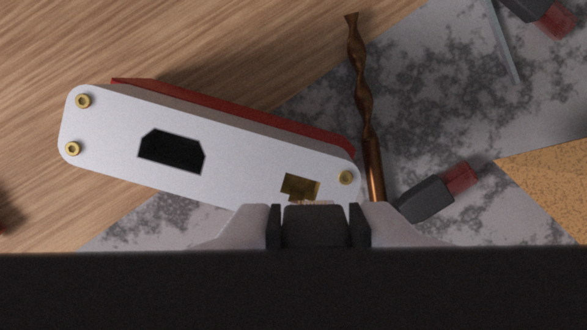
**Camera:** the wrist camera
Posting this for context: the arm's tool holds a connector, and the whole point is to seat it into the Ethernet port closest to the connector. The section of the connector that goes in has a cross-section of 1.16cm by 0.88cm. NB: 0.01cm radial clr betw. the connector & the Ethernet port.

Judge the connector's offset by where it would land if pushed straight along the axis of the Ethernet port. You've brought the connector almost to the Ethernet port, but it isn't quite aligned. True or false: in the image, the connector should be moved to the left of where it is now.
True
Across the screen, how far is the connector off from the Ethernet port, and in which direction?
3.1 mm to the right
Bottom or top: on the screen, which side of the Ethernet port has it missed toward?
bottom
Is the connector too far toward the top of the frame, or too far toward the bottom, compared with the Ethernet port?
Too far toward the bottom
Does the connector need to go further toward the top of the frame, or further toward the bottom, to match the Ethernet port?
Further toward the top
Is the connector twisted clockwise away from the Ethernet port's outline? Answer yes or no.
No
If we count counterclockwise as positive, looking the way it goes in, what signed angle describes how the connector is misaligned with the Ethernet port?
17°
